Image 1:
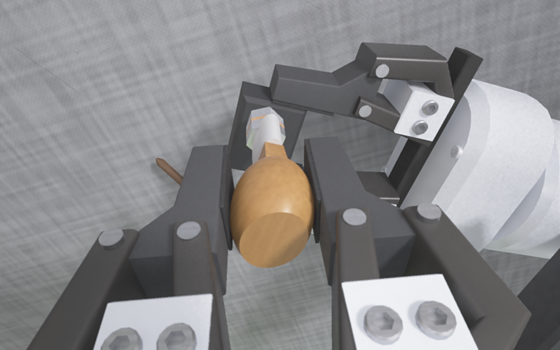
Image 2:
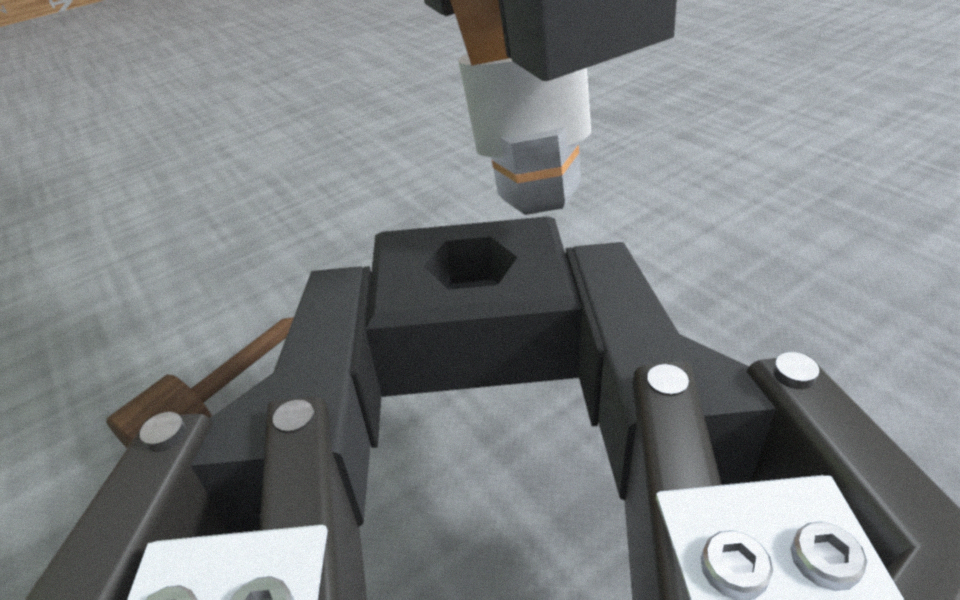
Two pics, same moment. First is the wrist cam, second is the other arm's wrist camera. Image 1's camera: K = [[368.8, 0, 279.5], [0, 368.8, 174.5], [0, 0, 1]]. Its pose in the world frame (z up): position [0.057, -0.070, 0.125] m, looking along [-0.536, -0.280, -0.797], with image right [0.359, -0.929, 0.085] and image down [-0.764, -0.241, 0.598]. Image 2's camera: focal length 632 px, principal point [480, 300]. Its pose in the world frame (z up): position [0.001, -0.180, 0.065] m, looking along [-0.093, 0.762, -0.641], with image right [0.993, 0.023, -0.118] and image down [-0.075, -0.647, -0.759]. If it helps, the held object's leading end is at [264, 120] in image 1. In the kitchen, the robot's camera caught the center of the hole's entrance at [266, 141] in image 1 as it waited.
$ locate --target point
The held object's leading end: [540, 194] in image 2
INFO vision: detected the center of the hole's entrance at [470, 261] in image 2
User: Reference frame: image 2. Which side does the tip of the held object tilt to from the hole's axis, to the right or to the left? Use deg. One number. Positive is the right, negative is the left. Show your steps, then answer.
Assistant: Tip at [540, 194]
10 mm back along its center line: [532, 134]
If it were straight, that would be at [540, 133]
The difference has a component of 8.0 px to the left
At about 7.05 px/mm, that's 8.0 / 7.05 = 1.1 mm
Its rear end leans asin(1.1 / 10) = 6° that way, so its tip points to the right
=> 6
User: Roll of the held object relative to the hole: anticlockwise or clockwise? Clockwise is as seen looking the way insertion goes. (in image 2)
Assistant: Clockwise
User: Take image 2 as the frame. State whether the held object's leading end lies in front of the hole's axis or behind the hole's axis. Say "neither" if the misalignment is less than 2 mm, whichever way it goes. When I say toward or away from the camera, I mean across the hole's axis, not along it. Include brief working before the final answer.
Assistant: Image 2: tip at [540, 194], hole at [470, 261]
Image 1: tip at [264, 120], hole at [266, 141]
Let g be the gap along the axis, d the offset away from image 2's camera, and s the offset to the right in image 2
s ≈ 11.2 mm
In image 2 it looks 9.2 mm out along the axis: 0.81 g + 0.59 d - 0.04 s = 9.2
In image 1 it looks 0.2 mm across the axis (right is positive): -0.9 d + 0.44 s = 0.2
Solving: g = 8.1 mm, d = 5.3 mm
=> Behind
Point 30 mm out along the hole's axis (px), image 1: [273, 187]
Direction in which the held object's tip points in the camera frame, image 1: [-0.07, -0.65, 0.76]
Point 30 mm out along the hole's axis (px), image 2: [452, 68]
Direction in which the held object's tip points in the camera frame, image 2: [0.18, 0.75, 0.64]
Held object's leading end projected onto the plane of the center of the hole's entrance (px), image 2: [540, 238]
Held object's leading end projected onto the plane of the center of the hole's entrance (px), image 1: [262, 110]
